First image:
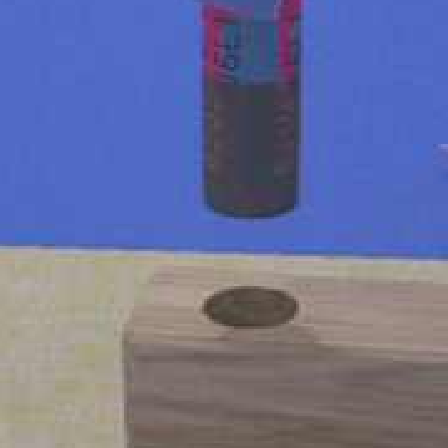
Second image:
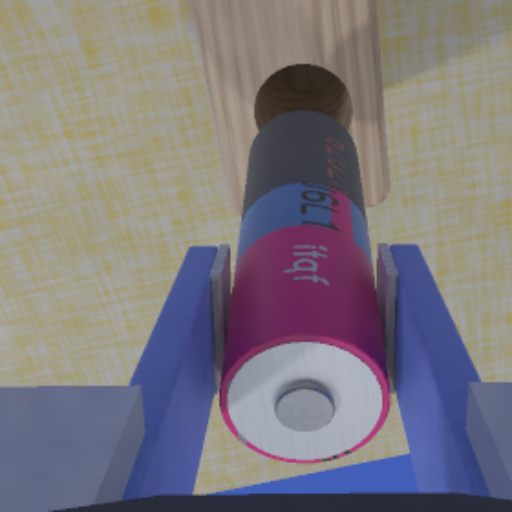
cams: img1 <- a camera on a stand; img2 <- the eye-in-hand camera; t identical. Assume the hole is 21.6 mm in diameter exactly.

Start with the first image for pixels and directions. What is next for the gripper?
It's lined up and straight, so push it straight in.
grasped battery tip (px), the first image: (251, 201)
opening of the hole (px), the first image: (250, 306)
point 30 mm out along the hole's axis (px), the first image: (250, 182)
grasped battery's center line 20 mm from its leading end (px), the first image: (251, 114)
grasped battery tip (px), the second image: (303, 161)
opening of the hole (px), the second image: (303, 112)
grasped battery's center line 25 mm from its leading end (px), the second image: (303, 224)
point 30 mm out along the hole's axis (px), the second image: (303, 172)
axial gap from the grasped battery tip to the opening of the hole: 25.6 mm
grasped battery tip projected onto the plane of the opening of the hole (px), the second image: (303, 111)
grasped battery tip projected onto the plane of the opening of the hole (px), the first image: (251, 307)
